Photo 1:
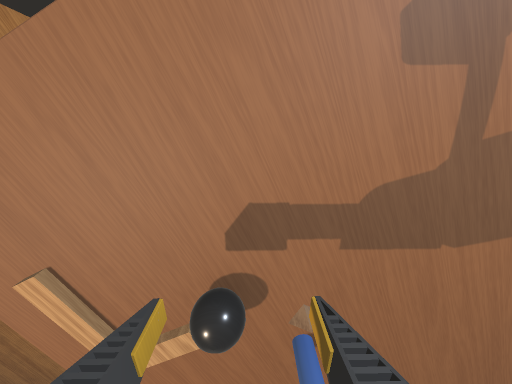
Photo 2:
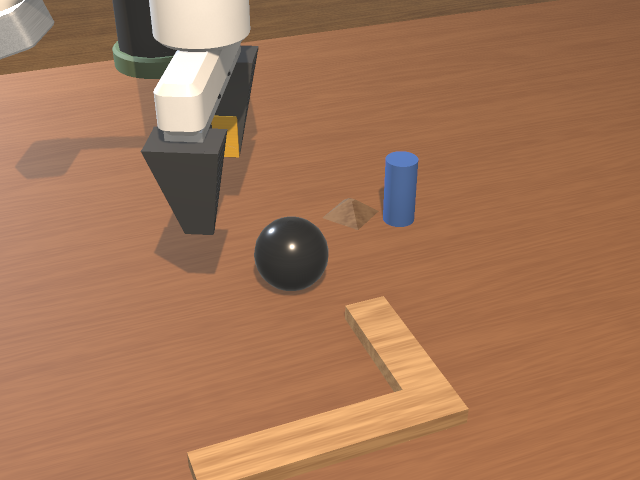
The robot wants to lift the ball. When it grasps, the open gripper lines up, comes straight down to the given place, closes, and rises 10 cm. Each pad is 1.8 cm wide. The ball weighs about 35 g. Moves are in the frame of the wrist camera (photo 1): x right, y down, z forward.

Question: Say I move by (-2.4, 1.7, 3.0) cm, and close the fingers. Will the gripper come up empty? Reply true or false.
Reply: true

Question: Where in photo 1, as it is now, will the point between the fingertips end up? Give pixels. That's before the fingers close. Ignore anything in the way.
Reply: (210, 306)

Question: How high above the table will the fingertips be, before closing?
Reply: 3.4 cm

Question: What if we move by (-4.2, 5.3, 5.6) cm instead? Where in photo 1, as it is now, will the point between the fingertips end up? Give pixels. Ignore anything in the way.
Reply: (197, 329)

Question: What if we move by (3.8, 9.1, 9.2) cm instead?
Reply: (280, 340)
